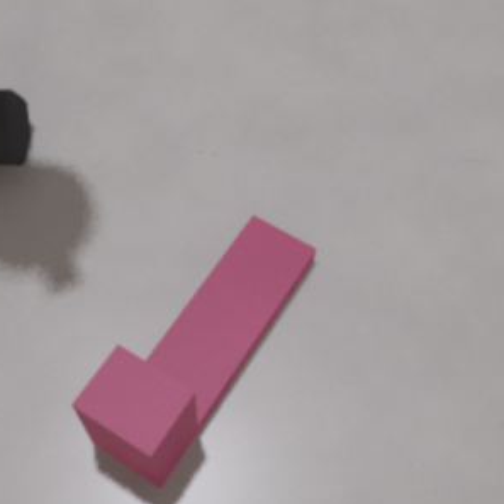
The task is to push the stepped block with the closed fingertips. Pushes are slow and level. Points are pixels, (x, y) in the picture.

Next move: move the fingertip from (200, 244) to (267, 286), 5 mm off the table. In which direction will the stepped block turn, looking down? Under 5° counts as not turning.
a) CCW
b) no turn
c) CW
c
